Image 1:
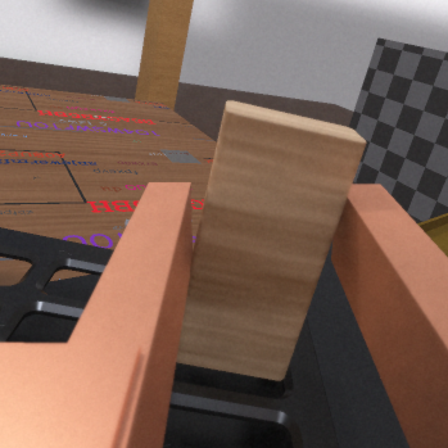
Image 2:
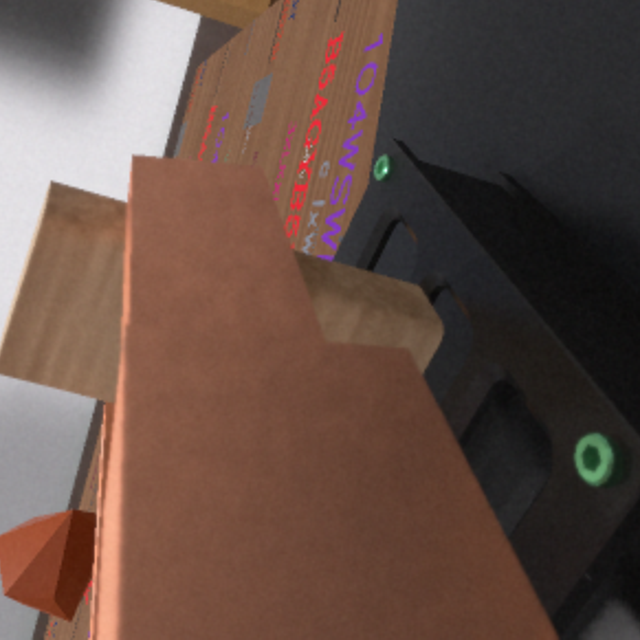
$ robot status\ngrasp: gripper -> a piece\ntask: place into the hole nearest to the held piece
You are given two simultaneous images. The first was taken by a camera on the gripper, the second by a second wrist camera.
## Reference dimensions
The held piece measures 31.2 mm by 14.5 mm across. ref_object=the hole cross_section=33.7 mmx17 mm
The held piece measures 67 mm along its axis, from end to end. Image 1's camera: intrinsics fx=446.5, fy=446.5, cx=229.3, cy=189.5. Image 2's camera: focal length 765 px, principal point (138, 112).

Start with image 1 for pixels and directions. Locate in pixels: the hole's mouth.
(226, 361)

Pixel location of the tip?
(228, 352)

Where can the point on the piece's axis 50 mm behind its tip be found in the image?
(274, 188)

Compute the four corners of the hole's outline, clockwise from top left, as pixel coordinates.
(170, 330), (281, 350), (287, 395), (162, 373)

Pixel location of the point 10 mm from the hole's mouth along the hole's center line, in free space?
(234, 332)

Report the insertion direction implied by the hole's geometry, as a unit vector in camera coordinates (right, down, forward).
[-0.22, 0.91, 0.35]

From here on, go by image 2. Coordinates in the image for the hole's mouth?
(407, 380)

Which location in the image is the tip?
(392, 375)

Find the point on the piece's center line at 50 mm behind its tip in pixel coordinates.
(119, 302)

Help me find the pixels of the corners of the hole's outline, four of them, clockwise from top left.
(431, 274), (471, 334), (381, 489), (354, 418)

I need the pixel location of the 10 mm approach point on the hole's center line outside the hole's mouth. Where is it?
(354, 366)

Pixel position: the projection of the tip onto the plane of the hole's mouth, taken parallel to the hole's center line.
(406, 379)

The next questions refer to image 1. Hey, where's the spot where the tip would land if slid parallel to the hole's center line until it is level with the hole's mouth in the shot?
(226, 360)

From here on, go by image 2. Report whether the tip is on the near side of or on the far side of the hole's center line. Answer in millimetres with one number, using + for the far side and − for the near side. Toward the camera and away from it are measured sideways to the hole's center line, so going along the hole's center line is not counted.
+0.2

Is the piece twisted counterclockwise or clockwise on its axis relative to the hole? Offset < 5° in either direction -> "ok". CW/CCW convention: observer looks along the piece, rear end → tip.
ok

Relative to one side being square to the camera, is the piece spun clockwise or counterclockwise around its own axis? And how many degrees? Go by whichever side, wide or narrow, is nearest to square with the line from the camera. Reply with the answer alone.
clockwise, 34°
